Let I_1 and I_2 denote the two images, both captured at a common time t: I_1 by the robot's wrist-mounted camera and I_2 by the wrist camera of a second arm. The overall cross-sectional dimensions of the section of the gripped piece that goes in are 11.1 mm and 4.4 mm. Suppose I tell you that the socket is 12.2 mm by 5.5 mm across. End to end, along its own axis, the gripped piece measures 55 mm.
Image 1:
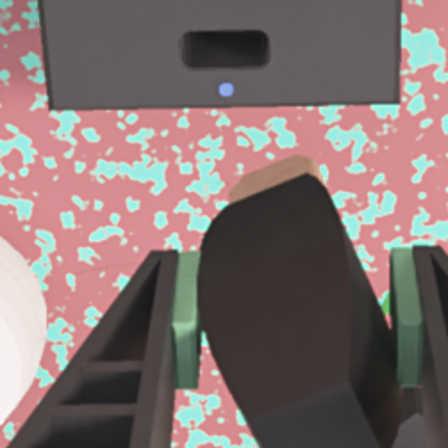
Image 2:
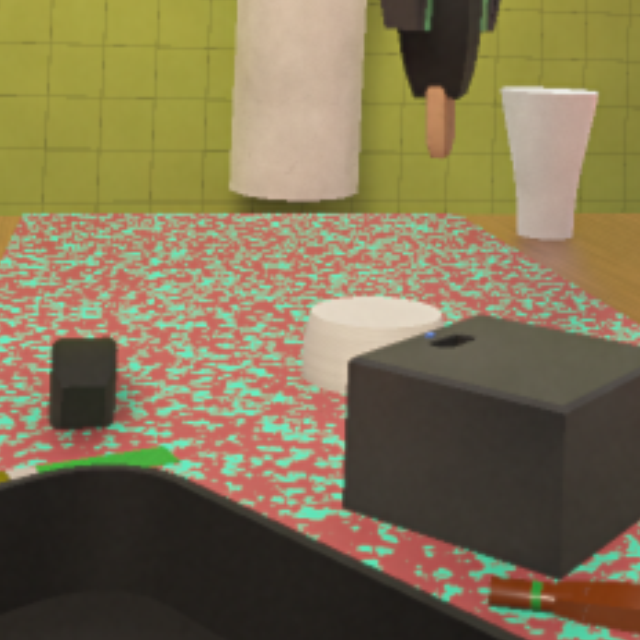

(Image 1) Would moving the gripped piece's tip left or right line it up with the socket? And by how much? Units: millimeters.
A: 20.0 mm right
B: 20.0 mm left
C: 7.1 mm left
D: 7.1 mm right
C
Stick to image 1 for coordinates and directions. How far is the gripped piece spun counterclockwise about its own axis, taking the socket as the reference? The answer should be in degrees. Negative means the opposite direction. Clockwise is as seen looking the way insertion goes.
21.3
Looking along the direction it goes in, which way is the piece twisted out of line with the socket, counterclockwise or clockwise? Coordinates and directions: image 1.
It's twisted 21.3° counterclockwise out of line.
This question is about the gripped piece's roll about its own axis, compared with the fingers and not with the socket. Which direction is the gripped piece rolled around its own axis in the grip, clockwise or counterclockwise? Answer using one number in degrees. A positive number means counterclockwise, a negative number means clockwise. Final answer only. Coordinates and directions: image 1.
21.3
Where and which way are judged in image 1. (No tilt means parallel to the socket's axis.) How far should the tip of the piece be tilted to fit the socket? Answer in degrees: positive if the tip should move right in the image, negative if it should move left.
+4.2°
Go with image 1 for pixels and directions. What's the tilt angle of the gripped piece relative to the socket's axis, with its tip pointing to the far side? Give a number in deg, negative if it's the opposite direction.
0.3
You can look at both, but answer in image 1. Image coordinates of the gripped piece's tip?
(274, 174)
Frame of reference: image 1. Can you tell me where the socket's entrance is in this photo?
(224, 50)
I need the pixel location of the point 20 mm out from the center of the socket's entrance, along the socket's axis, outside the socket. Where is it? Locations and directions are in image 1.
(220, 107)
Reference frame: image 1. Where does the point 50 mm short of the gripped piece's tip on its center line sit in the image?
(312, 409)
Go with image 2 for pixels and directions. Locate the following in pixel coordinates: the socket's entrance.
(452, 340)
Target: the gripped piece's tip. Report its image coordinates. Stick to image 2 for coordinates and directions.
(440, 155)
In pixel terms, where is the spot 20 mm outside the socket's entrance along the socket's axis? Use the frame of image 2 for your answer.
(456, 246)
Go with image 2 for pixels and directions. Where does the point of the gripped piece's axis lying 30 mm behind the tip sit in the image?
(440, 13)
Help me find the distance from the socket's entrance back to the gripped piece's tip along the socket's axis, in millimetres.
40.1 mm
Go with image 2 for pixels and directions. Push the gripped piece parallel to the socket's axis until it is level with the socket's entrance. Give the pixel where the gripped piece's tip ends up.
(434, 347)
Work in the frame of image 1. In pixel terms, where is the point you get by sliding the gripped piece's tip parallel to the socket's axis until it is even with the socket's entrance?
(275, 50)
